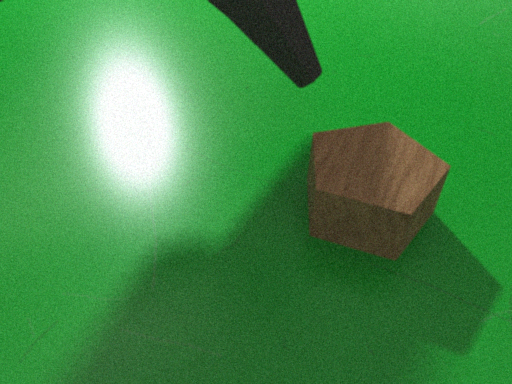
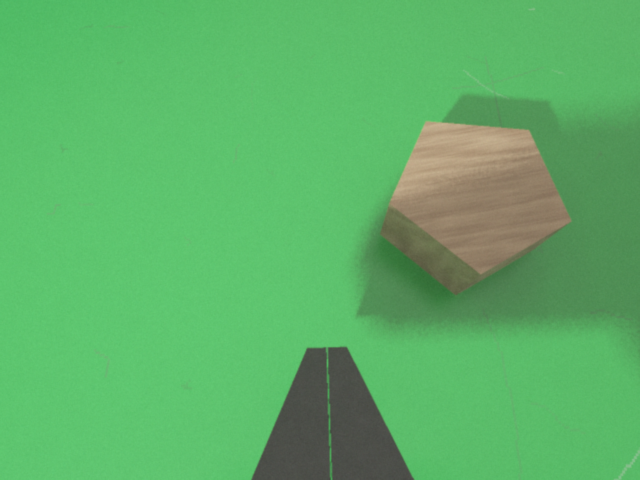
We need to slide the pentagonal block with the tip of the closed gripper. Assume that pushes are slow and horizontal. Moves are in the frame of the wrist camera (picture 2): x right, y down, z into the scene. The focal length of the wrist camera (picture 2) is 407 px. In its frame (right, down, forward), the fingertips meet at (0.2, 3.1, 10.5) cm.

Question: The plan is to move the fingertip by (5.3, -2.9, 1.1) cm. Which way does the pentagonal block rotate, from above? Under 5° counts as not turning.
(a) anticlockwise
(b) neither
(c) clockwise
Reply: a
